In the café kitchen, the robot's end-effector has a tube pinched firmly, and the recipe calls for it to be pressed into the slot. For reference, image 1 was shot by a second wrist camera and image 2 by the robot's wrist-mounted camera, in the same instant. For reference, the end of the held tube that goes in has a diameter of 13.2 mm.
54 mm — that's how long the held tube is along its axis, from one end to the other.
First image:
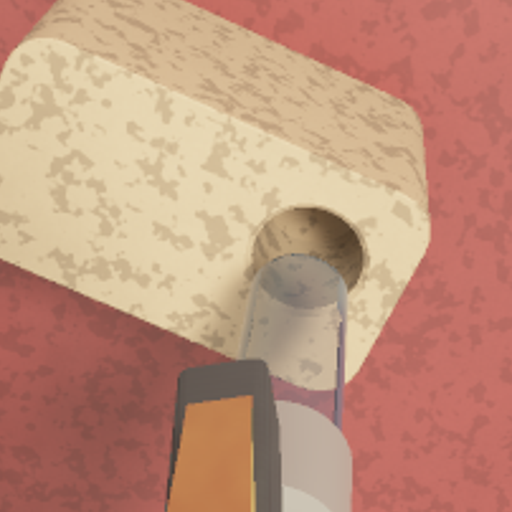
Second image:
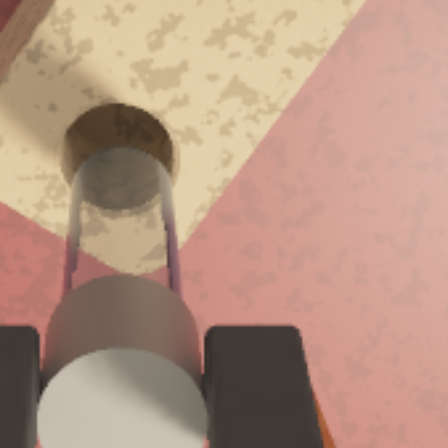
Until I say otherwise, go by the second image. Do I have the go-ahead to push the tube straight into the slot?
Yes. It's lined up and straight, so slide it straight in.
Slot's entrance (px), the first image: (307,261)
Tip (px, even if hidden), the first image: (298,295)
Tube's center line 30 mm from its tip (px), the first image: (283,415)
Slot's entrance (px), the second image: (116,159)
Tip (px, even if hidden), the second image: (121,191)
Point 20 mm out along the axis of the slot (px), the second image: (116,219)
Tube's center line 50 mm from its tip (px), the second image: (122,397)
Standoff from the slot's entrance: 11.8 mm
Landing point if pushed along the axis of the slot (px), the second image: (121,157)
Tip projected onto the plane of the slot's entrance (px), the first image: (303,257)
